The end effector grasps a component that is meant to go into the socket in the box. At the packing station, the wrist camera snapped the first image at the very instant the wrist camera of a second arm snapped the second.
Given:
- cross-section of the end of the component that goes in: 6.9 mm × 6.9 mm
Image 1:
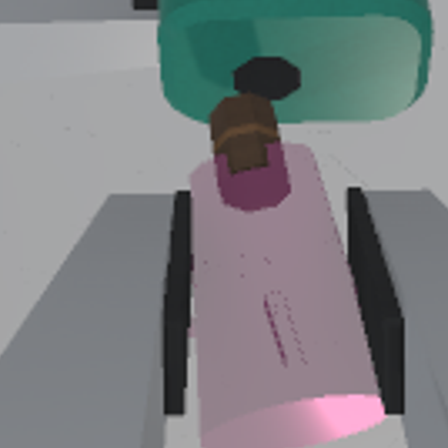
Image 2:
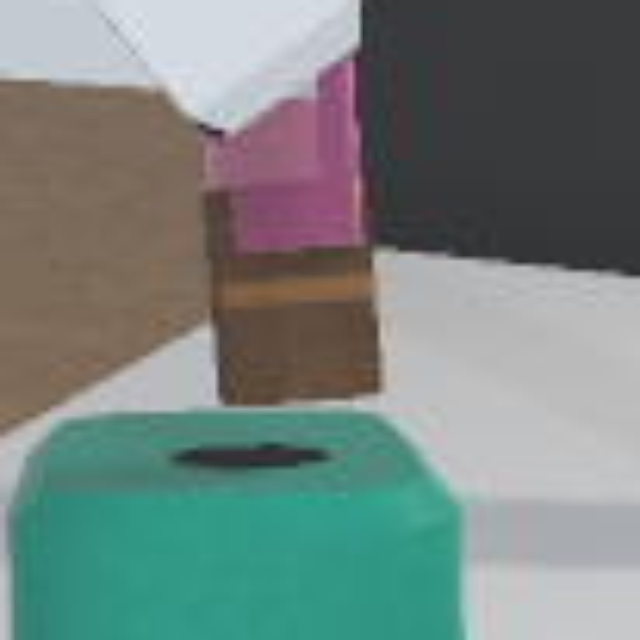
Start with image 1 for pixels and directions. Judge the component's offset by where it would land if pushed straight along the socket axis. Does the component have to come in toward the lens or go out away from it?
in
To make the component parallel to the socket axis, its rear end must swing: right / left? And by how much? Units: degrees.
Left, 6 degrees
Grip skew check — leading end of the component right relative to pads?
No
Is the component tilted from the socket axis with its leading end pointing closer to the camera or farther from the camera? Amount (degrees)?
Farther, 3 degrees
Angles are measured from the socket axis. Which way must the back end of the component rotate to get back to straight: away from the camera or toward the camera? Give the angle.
Away from the camera, 3°
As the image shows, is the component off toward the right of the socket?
No
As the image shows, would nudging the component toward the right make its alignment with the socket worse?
No
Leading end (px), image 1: (242,115)
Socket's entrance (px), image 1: (266,79)
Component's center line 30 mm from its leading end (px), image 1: (287,375)
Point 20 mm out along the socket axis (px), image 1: (276,242)
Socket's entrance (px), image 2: (249,456)
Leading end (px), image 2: (301,400)
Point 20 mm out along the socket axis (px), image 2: (238,27)
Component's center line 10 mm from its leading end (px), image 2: (281,181)
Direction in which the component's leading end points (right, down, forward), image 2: [0.08, 1.00, -0.04]
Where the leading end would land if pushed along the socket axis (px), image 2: (302,465)
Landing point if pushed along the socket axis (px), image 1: (241,93)
